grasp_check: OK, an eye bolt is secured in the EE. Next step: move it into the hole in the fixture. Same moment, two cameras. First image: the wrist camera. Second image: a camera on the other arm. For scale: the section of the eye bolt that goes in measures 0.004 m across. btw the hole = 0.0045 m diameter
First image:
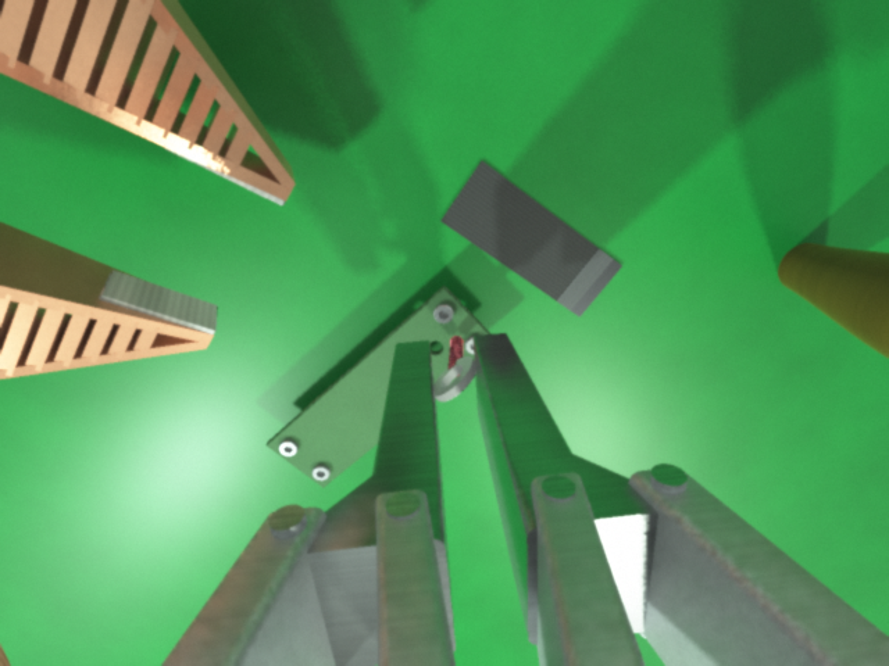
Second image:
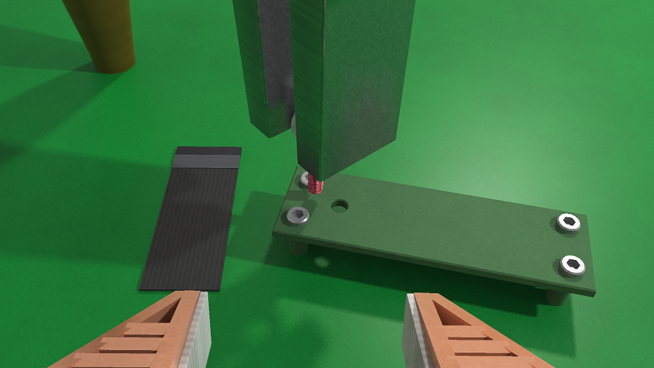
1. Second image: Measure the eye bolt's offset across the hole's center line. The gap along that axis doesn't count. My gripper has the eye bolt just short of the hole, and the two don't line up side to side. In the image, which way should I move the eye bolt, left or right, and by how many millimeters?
Right, 6 mm
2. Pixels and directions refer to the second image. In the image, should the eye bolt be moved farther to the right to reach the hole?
Yes
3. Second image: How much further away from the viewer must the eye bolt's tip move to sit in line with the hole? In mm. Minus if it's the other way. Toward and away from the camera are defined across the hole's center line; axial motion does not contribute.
-3
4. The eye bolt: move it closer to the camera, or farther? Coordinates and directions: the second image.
Closer
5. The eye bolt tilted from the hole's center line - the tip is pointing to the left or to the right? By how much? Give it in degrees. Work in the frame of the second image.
2.9° left
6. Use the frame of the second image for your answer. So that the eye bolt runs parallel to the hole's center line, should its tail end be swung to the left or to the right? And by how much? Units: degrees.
2.9° left
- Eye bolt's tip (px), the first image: [456, 341]
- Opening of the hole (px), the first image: [435, 347]
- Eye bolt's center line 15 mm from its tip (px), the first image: [455, 365]
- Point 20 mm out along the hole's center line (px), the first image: [436, 380]
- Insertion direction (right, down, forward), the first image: [-0.05, -0.39, 0.92]
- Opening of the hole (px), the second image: [338, 205]
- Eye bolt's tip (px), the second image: [314, 189]
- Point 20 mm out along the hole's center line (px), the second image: [341, 150]
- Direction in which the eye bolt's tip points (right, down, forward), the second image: [-0.06, 0.66, 0.75]
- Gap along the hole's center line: 3 mm
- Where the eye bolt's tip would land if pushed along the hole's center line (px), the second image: [314, 197]
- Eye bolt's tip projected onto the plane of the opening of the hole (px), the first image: [456, 337]
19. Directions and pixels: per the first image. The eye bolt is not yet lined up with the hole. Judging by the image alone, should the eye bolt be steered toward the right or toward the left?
Toward the left
